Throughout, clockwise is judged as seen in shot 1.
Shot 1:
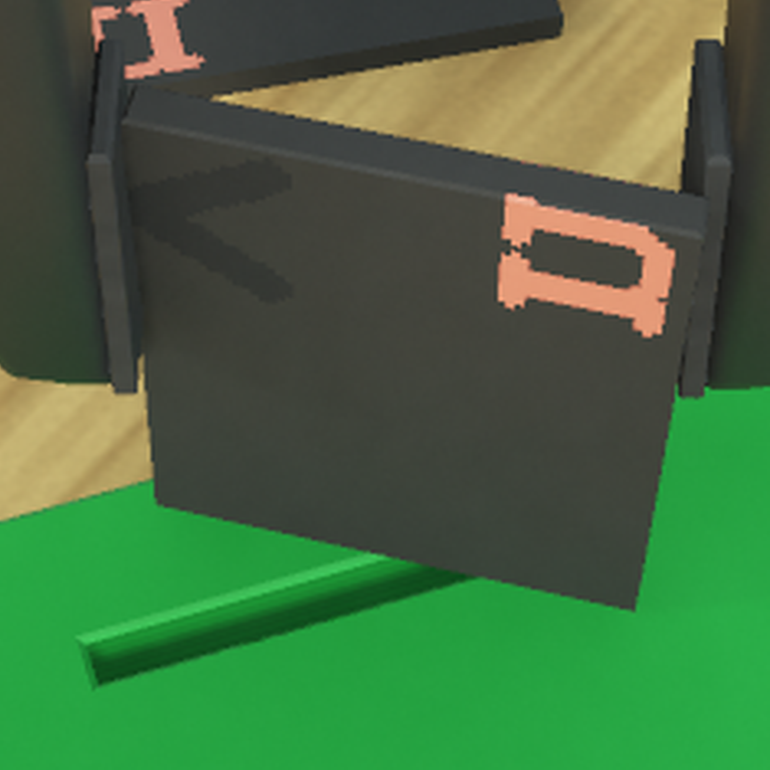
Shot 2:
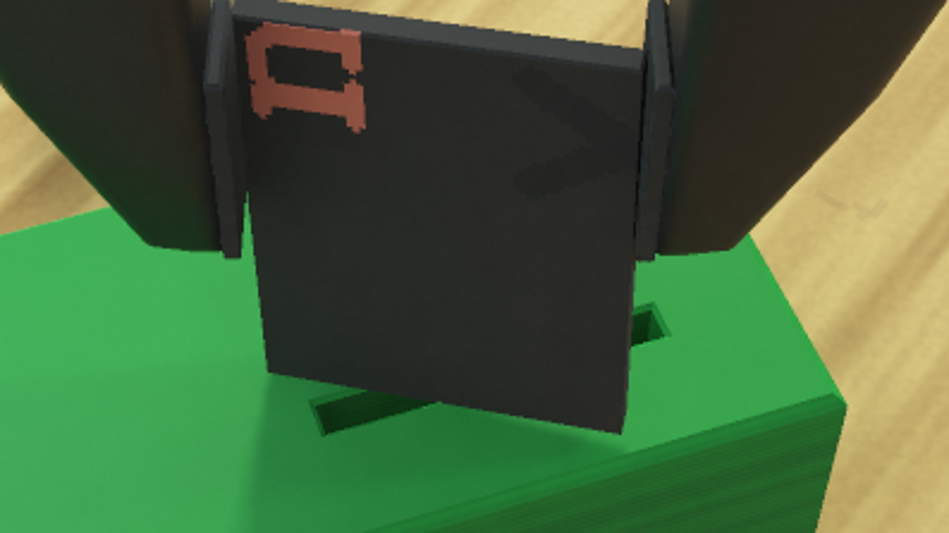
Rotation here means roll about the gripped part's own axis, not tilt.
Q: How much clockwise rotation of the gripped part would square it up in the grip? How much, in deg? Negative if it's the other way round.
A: -13

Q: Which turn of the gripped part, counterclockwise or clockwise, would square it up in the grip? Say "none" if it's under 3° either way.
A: counterclockwise
